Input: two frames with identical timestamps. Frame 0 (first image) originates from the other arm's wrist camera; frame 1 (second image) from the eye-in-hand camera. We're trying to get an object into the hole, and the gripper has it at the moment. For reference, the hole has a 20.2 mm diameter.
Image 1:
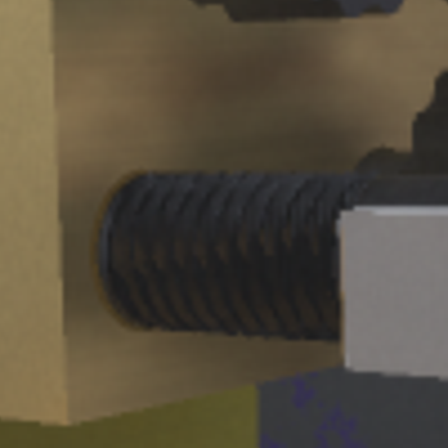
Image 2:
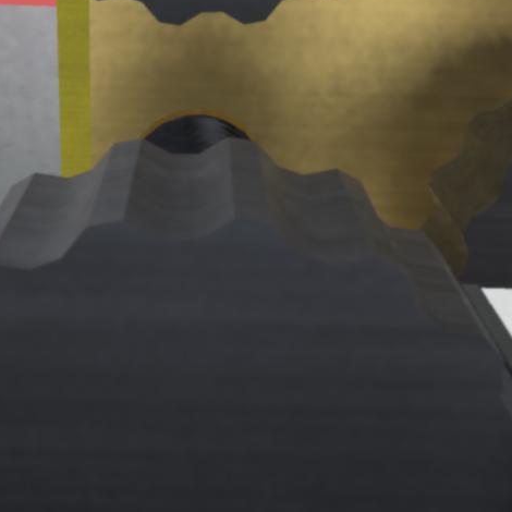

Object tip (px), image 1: (146, 250)
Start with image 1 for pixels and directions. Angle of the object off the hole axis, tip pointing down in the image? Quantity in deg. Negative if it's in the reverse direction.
0
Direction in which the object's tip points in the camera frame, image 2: [0.01, -0.36, 0.93]
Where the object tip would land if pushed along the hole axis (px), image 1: (145, 250)
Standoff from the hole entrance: 0 mm
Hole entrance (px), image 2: (197, 177)
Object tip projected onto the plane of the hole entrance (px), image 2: (197, 177)
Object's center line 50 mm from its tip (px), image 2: (192, 348)
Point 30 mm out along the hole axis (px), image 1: (340, 257)
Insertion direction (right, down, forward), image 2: [0.01, -0.36, 0.93]
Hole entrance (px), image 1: (145, 250)
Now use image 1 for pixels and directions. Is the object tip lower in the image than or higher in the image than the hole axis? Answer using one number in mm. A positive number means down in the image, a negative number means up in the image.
0
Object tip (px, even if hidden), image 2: (197, 178)
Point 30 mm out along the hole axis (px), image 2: (194, 262)
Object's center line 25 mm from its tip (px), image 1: (307, 256)
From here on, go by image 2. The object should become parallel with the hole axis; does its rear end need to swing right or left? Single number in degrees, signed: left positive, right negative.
0
